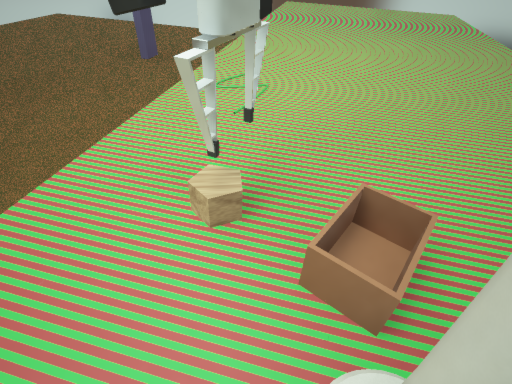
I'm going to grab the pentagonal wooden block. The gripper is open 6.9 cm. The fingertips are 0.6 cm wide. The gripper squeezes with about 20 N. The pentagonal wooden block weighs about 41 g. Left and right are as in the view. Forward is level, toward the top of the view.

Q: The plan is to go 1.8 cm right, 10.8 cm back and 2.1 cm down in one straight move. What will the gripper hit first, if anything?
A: Nothing
